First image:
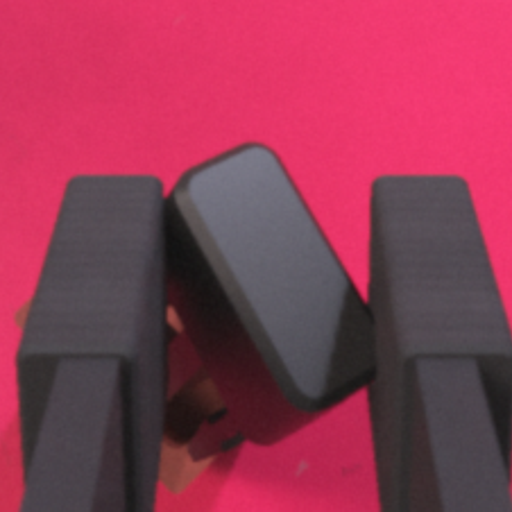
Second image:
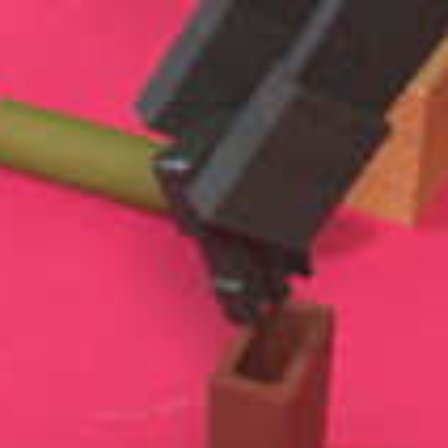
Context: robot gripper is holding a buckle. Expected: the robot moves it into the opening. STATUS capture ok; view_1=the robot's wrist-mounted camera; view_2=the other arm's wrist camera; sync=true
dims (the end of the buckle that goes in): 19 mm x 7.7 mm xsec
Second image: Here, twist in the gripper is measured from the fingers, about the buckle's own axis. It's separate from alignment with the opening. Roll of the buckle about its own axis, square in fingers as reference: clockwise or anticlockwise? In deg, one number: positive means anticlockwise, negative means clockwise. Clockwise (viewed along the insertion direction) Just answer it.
+32

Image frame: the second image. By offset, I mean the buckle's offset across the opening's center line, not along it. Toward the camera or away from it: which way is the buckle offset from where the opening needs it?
Away

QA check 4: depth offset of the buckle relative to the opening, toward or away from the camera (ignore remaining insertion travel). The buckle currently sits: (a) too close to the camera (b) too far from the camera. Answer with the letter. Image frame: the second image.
b

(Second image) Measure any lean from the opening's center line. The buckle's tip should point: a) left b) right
a

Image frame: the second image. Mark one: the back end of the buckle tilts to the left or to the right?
left

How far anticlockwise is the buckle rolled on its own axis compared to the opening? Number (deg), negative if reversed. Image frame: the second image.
-16

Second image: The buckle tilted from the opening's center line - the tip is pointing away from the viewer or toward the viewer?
Toward
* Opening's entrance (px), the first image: (141, 355)
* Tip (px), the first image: (185, 371)
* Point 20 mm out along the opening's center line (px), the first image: (123, 354)
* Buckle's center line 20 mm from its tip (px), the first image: (236, 317)
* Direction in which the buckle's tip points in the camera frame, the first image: [-0.29, 0.49, 0.82]
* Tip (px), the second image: (272, 298)
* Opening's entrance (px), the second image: (274, 343)
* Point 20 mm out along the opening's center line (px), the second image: (279, 256)
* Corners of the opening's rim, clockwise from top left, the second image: (271, 301), (317, 314), (277, 388), (228, 373)
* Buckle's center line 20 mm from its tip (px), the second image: (236, 203)
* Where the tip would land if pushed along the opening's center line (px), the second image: (271, 322)
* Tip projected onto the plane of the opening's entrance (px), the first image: (188, 370)
